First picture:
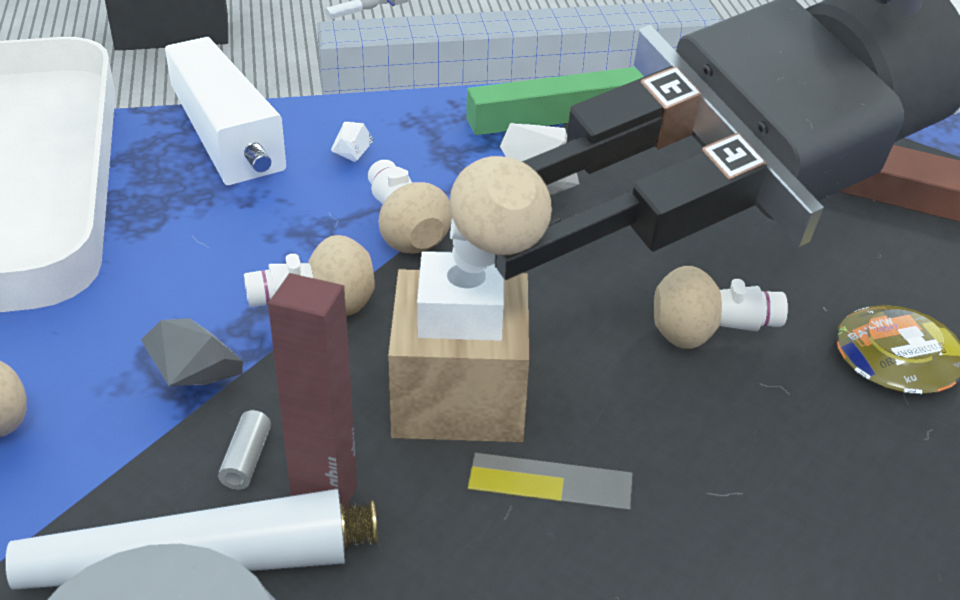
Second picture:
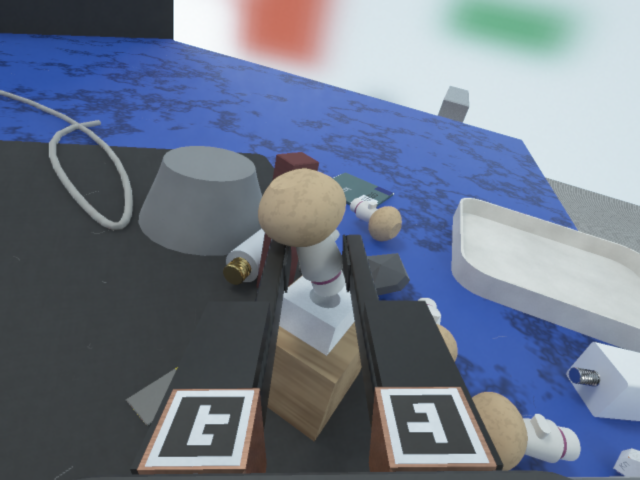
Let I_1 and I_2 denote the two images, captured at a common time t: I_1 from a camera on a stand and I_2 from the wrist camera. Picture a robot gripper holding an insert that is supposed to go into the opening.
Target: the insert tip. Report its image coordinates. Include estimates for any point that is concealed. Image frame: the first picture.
(471, 256)
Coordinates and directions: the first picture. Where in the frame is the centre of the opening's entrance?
(466, 275)
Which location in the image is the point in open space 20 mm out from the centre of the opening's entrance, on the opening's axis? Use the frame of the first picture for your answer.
(467, 233)
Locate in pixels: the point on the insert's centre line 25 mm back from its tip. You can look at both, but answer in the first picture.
(488, 225)
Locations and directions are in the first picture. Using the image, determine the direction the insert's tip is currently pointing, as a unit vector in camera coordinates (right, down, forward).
[-0.26, 0.40, 0.88]
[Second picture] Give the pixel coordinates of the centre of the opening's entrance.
(325, 297)
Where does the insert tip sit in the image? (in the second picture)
(329, 286)
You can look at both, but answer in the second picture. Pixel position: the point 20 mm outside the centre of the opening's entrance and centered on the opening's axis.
(334, 262)
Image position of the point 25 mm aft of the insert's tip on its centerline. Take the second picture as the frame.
(313, 240)
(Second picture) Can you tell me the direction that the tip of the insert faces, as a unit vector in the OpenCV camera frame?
[0.28, 0.82, 0.50]
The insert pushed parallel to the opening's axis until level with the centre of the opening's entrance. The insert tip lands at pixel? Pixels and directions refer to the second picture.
(325, 300)
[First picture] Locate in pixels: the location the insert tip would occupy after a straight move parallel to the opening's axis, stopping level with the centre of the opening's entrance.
(470, 273)
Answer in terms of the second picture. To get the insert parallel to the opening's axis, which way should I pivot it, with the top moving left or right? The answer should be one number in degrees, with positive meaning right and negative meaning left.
28
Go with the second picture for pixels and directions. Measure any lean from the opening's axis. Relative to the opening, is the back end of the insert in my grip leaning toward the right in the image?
No
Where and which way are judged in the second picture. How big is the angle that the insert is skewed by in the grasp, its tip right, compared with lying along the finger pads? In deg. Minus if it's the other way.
17
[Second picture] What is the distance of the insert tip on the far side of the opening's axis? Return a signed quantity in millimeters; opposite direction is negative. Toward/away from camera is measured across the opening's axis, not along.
-2
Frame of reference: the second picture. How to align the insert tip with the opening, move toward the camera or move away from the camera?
Away
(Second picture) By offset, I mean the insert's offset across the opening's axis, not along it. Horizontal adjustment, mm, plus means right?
-1 mm
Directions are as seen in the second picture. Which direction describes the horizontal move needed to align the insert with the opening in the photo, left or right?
Left
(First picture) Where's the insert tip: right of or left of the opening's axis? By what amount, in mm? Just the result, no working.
2 mm right
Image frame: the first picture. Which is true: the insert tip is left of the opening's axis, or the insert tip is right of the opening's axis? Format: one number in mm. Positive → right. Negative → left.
2
